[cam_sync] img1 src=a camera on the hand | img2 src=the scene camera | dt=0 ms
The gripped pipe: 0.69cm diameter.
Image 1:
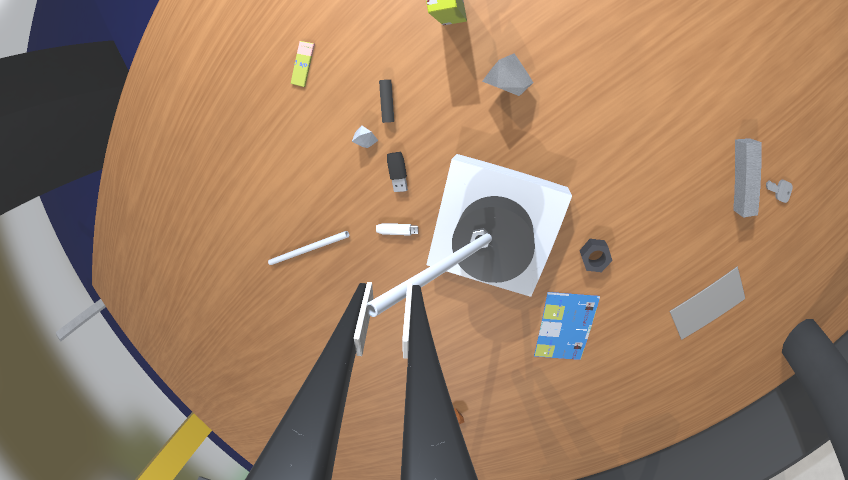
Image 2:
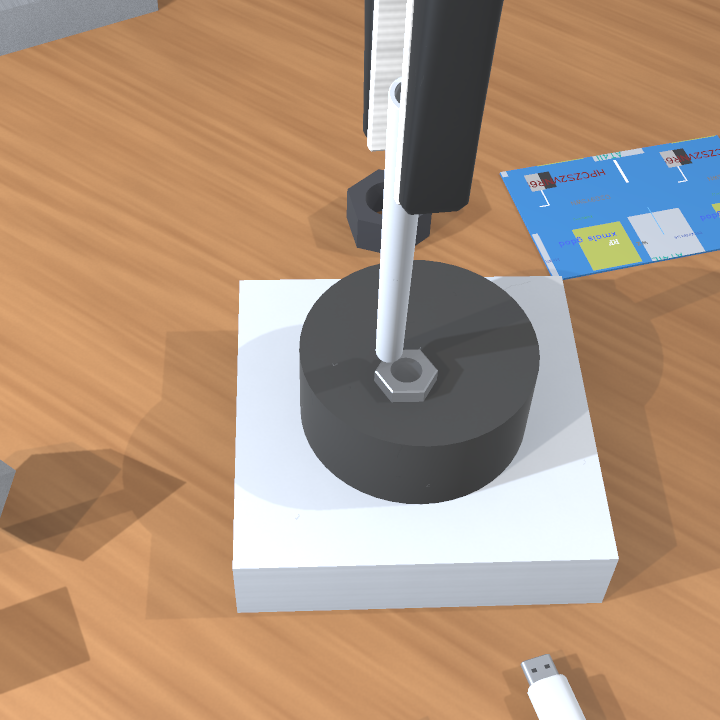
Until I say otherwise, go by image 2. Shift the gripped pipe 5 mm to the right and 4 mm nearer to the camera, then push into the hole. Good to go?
No. Tilt the gripped pipe's back end 20.3° further from the camera, pivoting on its leading end. Then make that move, and push it straight in.
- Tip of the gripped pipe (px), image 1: (487, 238)
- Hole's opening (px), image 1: (480, 239)
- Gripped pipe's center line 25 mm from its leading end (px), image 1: (472, 247)
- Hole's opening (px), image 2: (406, 370)
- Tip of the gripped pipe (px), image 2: (389, 349)
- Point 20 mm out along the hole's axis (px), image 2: (411, 318)
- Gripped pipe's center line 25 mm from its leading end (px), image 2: (392, 315)
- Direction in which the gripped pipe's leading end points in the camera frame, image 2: [0.00, 0.32, 0.95]
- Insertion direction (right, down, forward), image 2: [-0.03, 0.63, 0.78]
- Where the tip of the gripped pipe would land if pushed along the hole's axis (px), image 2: (388, 356)
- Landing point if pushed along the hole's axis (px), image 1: (487, 236)
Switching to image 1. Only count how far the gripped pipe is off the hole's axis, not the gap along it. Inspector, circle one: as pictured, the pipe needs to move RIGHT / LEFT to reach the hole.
Left
